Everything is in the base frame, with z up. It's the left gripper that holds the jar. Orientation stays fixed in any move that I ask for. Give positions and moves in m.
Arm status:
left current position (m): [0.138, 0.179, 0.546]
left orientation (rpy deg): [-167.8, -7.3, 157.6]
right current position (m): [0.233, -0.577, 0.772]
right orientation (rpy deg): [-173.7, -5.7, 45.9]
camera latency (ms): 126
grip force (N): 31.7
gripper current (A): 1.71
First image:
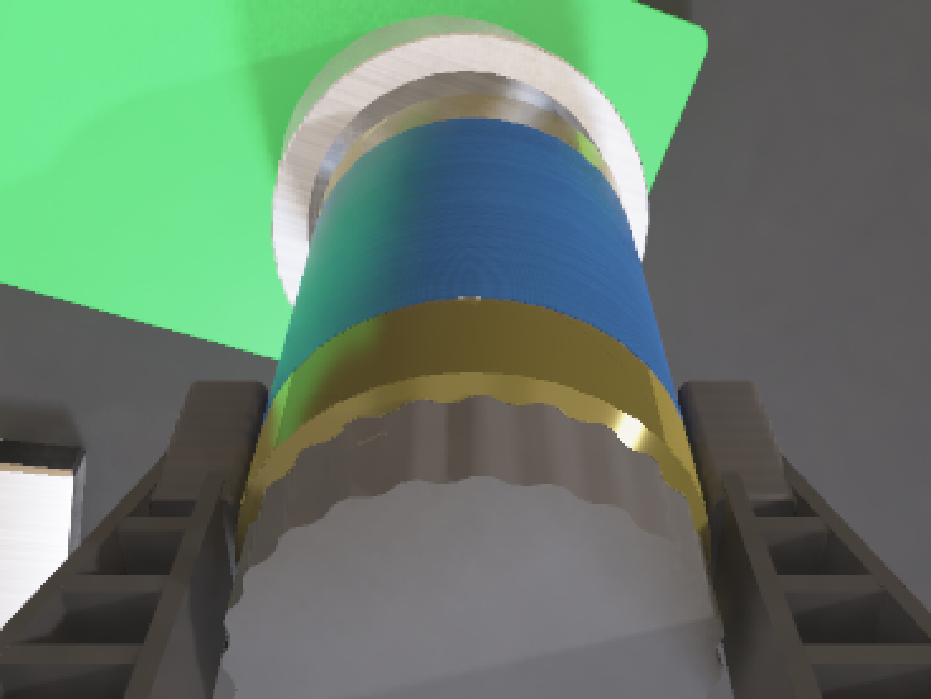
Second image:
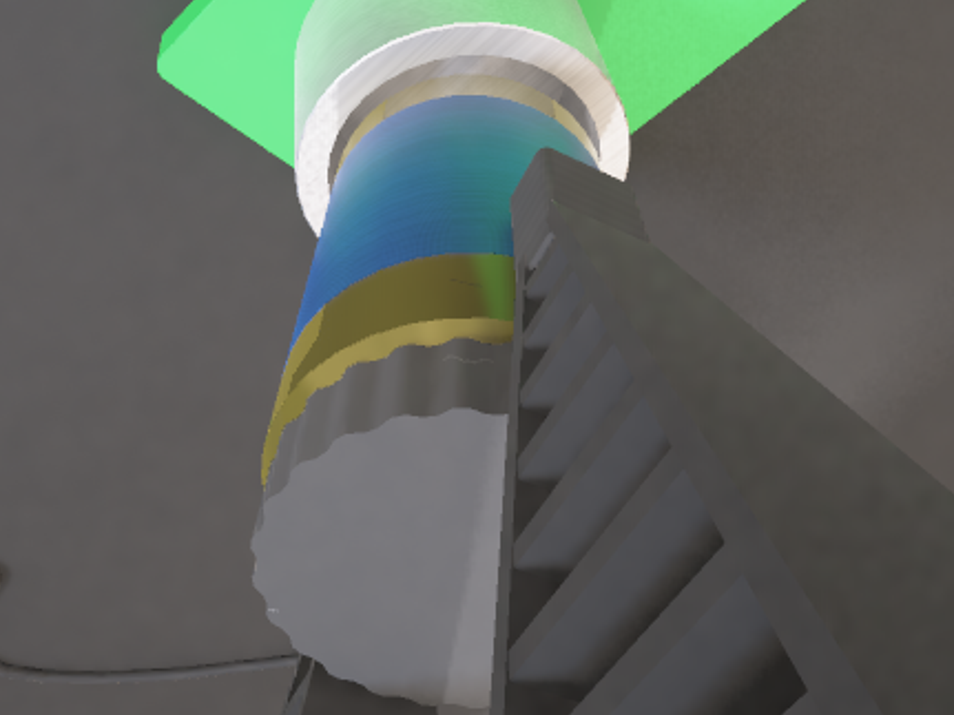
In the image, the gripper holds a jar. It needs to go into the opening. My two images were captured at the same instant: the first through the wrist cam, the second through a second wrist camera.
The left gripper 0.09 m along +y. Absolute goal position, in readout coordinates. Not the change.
[0.138, 0.269, 0.546]
